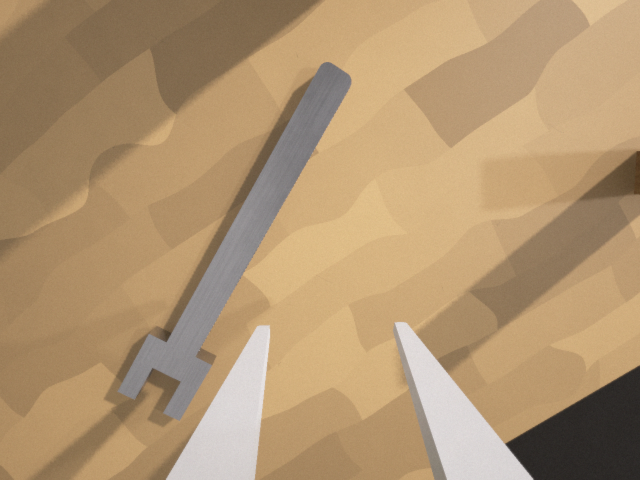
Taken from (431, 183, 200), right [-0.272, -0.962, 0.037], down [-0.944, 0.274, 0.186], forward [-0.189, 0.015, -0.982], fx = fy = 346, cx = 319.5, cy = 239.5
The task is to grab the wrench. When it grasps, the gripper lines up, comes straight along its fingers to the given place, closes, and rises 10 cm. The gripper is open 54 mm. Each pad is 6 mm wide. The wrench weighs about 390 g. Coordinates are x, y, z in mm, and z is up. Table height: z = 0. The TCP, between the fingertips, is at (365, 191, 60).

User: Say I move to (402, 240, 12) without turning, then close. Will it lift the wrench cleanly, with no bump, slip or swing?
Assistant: No.
